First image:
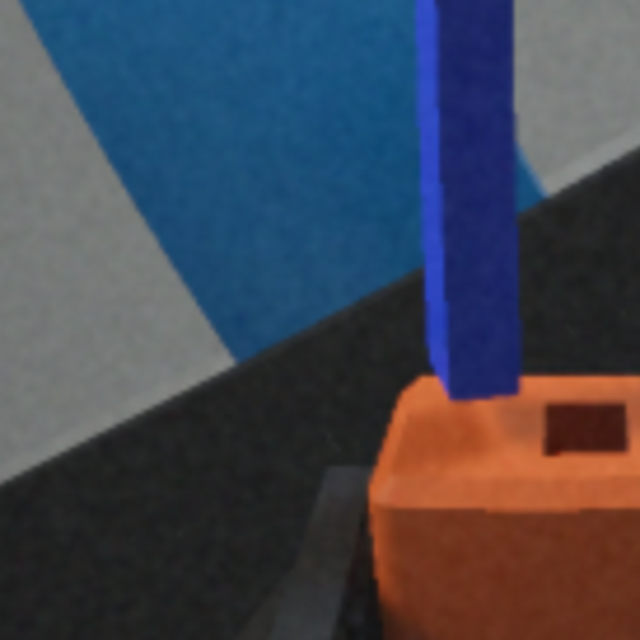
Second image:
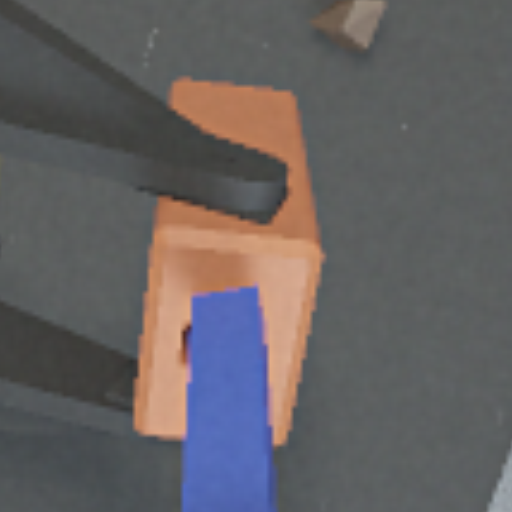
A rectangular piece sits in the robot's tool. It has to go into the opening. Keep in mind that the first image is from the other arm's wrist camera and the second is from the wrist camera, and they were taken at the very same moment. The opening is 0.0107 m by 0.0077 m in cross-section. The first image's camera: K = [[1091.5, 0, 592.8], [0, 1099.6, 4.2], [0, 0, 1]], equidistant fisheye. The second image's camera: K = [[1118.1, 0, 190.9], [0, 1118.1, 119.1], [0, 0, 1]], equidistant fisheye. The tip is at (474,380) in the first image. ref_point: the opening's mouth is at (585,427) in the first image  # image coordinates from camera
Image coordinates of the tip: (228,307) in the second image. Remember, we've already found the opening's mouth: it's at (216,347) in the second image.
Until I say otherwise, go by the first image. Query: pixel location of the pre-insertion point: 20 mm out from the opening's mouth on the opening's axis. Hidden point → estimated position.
(583,216)

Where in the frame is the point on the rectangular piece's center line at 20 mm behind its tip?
(466,164)

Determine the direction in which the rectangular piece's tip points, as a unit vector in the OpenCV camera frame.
[0.01, 1.00, 0.08]

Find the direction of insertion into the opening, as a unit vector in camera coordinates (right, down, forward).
[0.01, 1.00, 0.08]

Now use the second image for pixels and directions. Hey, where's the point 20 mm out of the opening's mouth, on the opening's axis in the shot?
(216,430)

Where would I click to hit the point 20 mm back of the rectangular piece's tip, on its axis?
(229,391)

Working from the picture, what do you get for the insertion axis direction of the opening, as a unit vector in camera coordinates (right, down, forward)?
[0.02, -0.38, 0.93]

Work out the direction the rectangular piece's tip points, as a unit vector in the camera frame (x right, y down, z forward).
[0.02, -0.38, 0.93]

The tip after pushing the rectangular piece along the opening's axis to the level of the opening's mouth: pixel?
(228,291)

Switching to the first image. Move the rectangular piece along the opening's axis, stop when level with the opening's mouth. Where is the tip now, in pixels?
(476,425)

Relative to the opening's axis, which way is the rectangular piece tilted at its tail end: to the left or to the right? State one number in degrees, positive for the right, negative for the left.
0

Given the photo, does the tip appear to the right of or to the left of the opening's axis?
Left

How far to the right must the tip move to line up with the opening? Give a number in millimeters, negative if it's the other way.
10

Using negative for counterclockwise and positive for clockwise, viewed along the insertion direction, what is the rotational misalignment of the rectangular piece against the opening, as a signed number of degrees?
-18°

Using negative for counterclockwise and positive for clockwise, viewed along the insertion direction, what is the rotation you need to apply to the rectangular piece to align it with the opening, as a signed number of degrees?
+18°

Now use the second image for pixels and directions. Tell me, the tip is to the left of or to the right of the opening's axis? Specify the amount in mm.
2 mm right

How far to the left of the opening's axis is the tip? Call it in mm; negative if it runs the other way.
-2
